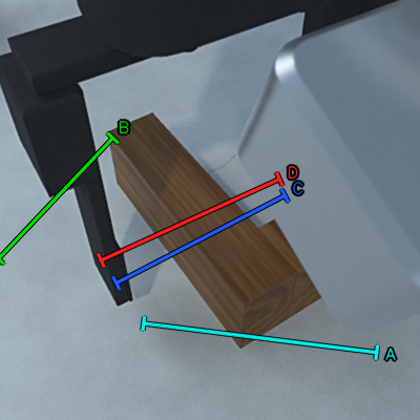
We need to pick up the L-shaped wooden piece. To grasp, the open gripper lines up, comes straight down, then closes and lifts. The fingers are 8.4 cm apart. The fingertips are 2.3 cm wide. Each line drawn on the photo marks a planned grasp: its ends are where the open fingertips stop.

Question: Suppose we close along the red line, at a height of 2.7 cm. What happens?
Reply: It's held firmly, and lifts cleanly.
